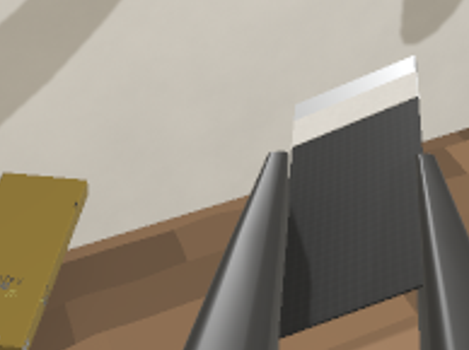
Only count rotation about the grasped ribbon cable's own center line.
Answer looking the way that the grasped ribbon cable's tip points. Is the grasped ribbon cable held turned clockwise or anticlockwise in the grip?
anticlockwise
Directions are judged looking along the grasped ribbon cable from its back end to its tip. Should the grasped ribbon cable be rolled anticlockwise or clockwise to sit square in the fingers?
clockwise
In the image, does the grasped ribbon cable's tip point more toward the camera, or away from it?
away
